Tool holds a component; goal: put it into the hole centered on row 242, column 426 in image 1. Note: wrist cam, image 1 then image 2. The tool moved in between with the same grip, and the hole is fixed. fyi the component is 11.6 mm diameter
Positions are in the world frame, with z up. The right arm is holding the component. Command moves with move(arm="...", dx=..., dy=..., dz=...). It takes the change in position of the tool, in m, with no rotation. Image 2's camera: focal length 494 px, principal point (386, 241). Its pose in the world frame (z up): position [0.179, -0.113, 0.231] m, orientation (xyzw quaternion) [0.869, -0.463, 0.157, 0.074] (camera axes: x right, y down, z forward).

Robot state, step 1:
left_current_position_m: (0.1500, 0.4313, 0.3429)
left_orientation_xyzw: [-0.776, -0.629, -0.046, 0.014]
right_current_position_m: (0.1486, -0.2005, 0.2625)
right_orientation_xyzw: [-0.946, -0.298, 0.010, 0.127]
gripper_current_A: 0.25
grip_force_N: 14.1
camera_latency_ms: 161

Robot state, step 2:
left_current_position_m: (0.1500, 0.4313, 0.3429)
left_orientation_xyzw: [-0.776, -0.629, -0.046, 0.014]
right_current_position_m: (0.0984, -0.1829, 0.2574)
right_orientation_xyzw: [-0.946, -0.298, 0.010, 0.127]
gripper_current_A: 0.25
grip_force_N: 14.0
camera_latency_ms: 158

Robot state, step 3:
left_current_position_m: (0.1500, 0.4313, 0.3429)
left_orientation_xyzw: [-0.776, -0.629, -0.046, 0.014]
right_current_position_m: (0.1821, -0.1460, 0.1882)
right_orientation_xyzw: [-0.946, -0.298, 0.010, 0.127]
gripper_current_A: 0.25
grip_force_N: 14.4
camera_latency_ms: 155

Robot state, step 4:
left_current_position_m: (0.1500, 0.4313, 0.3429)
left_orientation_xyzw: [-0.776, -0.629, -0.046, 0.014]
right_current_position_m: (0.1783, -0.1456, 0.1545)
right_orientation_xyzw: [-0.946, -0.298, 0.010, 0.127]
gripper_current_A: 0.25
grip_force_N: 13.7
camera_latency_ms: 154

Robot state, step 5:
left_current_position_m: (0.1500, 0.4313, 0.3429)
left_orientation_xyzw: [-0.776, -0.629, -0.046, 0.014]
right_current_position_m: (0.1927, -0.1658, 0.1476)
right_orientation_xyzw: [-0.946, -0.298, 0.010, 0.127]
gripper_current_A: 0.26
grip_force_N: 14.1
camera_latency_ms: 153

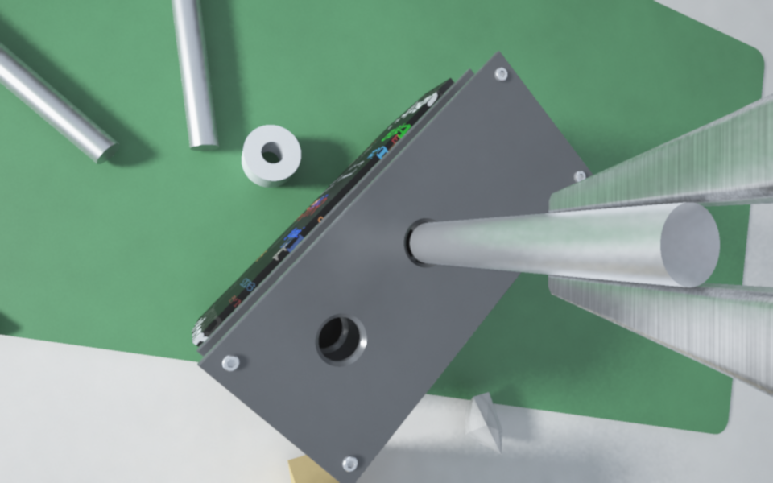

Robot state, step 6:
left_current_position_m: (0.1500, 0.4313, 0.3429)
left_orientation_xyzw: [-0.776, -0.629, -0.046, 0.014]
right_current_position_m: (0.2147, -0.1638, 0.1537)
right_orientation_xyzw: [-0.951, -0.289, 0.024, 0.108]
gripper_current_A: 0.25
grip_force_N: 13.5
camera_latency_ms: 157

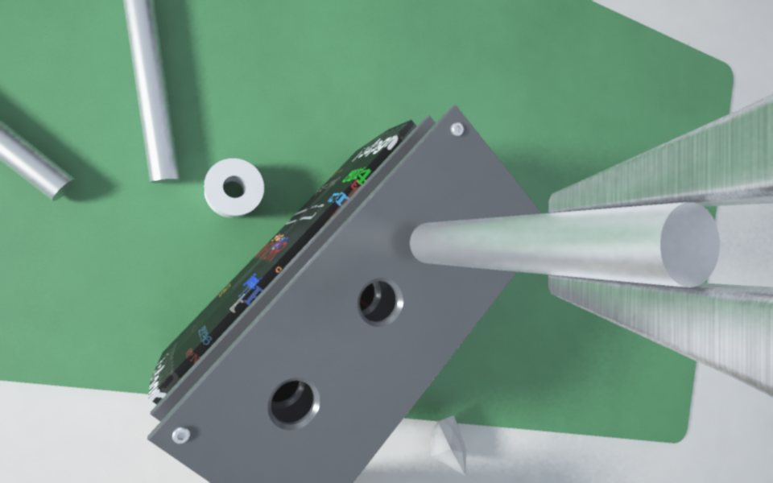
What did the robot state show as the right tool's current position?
(0.2147, -0.1638, 0.1537)
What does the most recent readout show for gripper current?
0.25 A
